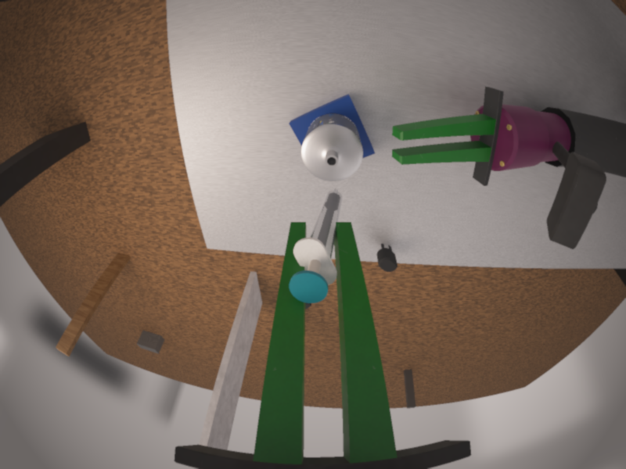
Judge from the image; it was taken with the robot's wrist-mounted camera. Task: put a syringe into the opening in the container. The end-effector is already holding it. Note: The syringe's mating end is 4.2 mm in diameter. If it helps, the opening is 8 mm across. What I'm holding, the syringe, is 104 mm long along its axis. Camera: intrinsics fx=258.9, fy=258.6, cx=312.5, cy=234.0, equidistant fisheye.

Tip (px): [335, 191]
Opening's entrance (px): [331, 161]
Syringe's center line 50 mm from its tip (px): [327, 221]
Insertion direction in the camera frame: [0.08, -0.62, 0.78]
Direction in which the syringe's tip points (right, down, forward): [0.17, -0.46, 0.87]
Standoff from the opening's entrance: 52.9 mm
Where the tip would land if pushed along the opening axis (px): [336, 162]
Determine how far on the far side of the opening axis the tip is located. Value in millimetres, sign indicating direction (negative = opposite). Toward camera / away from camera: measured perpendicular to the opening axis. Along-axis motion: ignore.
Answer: 0.5
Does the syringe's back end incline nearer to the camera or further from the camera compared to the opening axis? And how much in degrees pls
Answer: Nearer, 10°
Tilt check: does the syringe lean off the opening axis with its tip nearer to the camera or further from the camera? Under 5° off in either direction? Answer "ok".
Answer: Further
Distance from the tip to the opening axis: 4.2 mm
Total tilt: 11°
